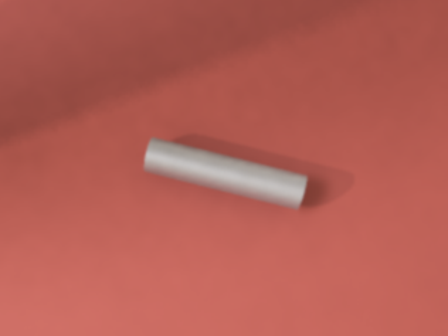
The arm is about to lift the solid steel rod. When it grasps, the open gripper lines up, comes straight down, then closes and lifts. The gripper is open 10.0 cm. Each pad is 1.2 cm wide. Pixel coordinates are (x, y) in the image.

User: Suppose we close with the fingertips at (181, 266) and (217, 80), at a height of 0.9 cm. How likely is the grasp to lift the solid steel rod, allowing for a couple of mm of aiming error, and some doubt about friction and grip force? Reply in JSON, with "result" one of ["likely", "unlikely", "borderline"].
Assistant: {"result": "likely"}
